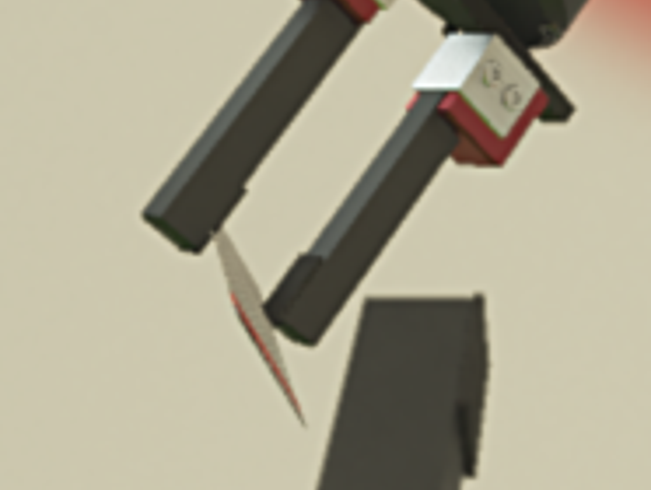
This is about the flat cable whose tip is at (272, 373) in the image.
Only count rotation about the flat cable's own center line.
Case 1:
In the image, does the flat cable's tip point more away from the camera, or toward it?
toward

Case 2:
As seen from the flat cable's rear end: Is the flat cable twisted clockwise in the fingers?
no
